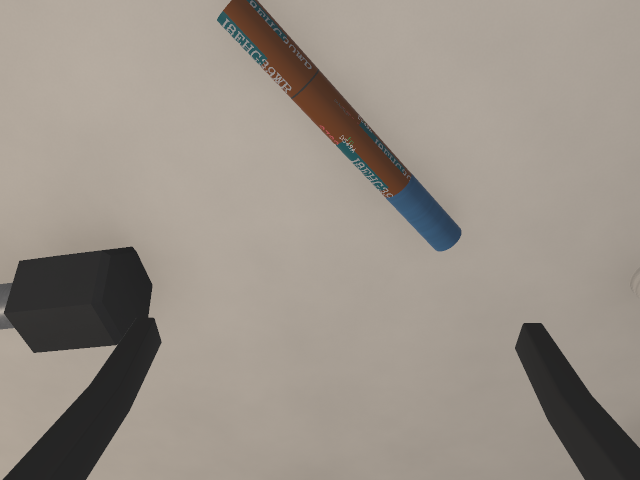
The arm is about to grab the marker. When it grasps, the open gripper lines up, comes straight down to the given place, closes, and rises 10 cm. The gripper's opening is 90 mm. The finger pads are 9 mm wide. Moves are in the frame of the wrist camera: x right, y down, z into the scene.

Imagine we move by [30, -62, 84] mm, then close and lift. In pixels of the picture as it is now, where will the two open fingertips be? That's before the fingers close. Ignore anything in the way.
[294, 153] and [497, 153]

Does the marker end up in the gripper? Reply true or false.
true

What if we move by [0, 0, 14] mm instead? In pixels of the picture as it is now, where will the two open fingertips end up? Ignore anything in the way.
[176, 320] and [495, 325]

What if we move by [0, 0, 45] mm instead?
[205, 304] and [459, 307]

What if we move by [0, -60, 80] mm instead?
[226, 156] and [432, 156]
